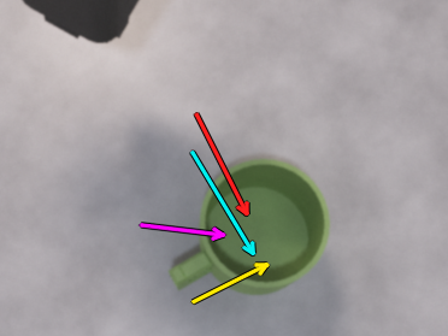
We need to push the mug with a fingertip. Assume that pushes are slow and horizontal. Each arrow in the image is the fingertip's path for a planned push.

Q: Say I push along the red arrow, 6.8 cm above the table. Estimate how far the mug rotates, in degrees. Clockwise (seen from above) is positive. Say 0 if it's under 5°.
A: 0
